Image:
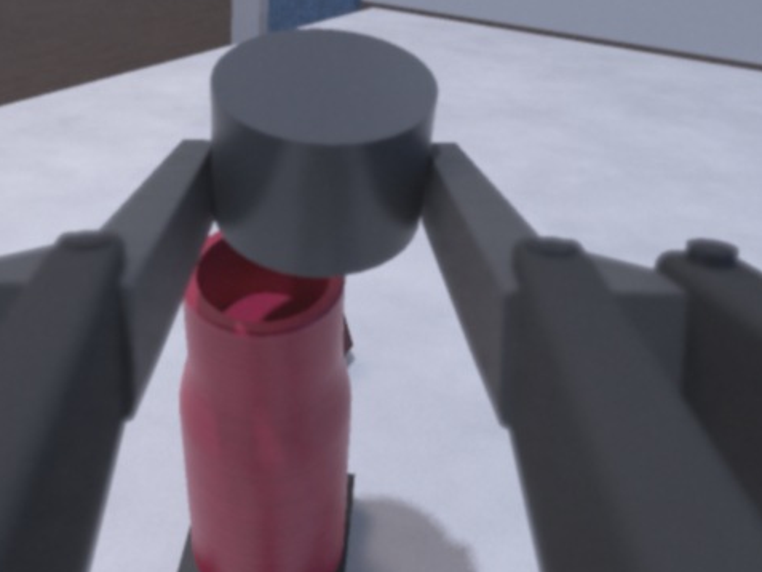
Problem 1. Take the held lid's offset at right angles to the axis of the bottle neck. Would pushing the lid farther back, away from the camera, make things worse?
No
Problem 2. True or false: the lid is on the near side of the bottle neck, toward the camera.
True
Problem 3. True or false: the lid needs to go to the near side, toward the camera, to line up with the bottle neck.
False
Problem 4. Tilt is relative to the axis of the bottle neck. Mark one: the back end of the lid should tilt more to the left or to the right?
left
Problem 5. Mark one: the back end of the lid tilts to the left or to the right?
right
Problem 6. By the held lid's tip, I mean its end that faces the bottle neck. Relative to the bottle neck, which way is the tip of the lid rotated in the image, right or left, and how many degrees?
Left, 2 degrees
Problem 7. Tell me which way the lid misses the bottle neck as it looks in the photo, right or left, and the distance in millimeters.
Right, 9.2 millimeters
